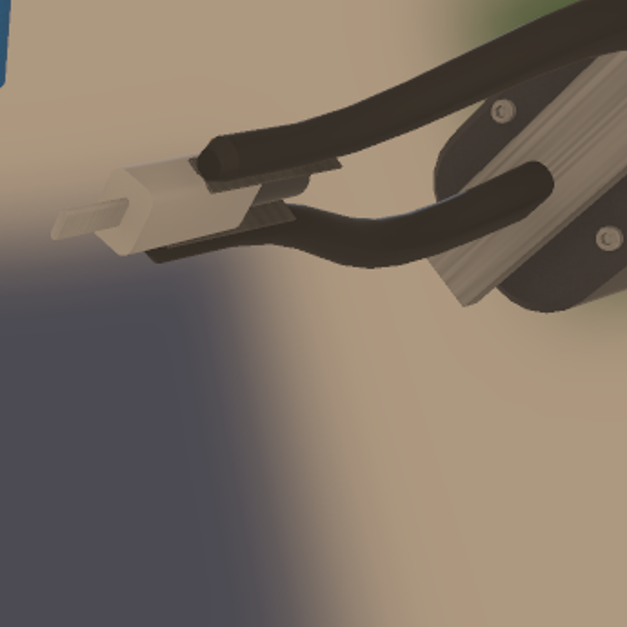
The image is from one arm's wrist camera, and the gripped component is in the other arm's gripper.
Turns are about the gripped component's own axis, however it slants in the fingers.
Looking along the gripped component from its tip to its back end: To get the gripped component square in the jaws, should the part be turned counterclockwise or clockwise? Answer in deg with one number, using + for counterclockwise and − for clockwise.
-13
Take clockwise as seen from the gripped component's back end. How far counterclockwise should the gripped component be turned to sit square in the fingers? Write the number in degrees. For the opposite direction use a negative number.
13
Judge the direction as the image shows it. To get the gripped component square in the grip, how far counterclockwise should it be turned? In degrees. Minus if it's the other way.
-13
